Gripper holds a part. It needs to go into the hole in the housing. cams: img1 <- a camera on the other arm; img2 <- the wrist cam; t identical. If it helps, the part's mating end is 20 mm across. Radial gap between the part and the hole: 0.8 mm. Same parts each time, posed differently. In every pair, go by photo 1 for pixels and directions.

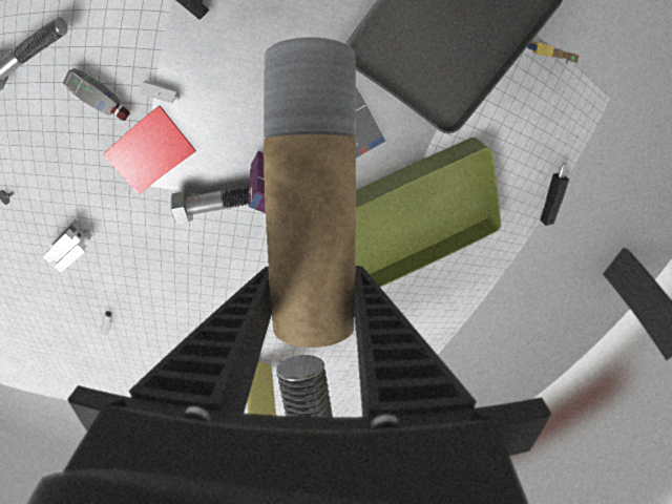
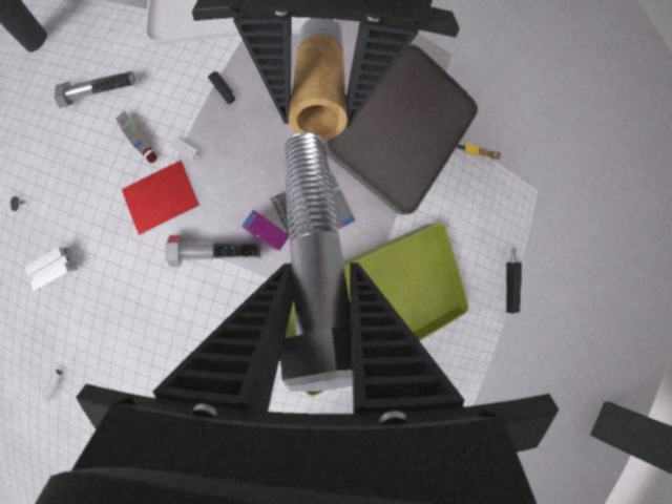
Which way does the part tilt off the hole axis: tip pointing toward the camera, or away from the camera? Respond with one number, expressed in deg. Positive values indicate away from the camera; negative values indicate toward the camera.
5

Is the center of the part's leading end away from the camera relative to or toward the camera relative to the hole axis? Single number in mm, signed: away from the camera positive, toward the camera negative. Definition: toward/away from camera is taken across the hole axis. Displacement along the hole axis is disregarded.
1

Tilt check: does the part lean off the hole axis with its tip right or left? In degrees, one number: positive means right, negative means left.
-6
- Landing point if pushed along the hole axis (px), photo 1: [297, 325]

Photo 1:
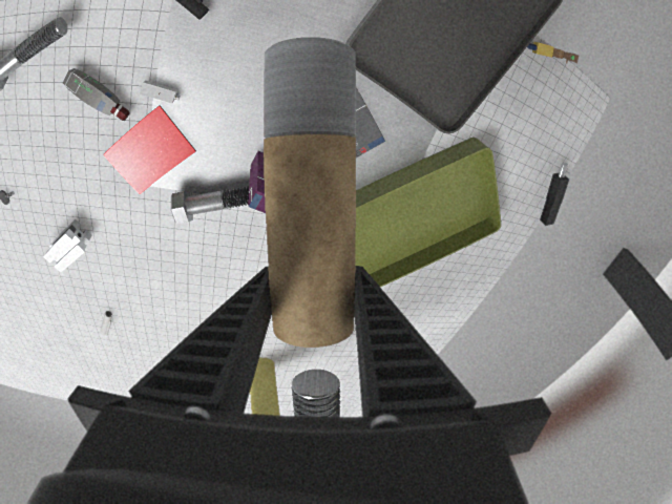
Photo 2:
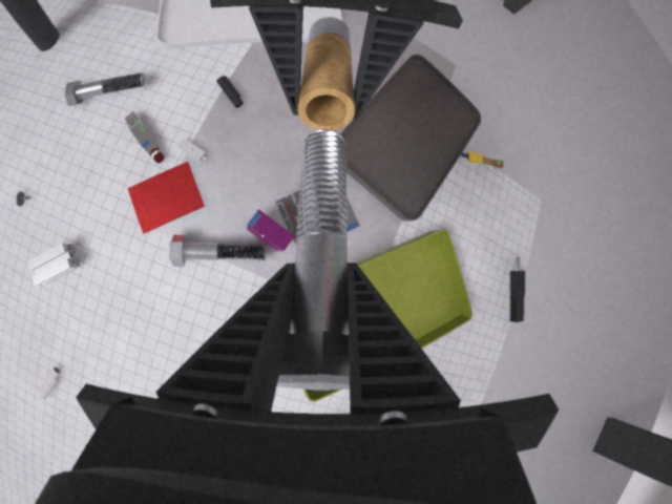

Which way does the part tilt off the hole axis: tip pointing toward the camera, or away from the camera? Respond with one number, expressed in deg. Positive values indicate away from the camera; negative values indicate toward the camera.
0

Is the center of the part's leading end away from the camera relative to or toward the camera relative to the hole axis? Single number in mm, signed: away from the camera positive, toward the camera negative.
0

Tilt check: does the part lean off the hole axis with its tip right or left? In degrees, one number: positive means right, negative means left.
0
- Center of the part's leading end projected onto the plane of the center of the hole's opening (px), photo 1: [313, 326]
